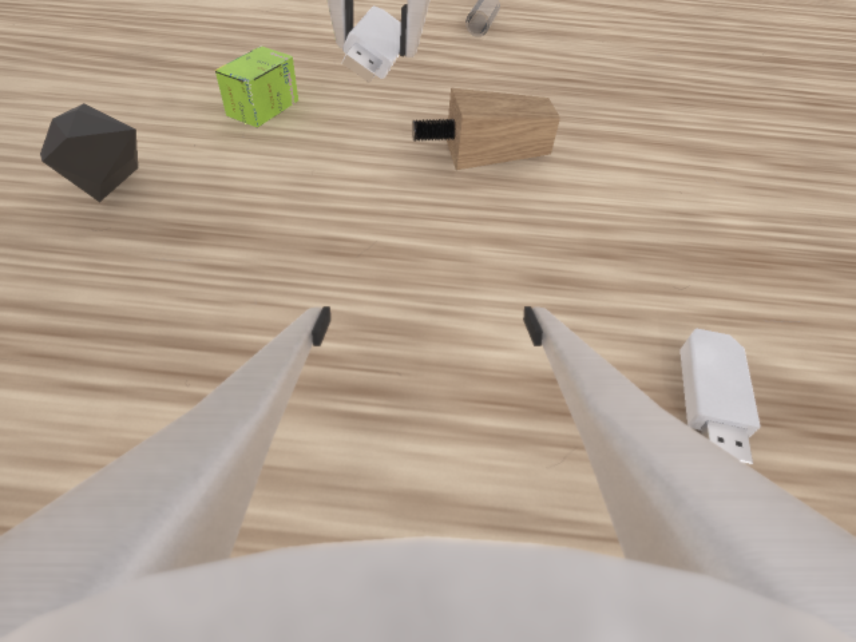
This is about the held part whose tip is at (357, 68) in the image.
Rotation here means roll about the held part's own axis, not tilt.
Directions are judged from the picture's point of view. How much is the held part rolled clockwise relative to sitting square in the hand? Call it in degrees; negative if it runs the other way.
28.0
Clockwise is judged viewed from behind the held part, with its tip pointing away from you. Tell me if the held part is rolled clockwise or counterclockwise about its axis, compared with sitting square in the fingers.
counterclockwise
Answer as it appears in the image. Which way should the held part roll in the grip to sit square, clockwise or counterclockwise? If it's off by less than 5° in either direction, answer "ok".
counterclockwise
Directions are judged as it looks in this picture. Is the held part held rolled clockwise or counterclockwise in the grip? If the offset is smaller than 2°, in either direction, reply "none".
clockwise
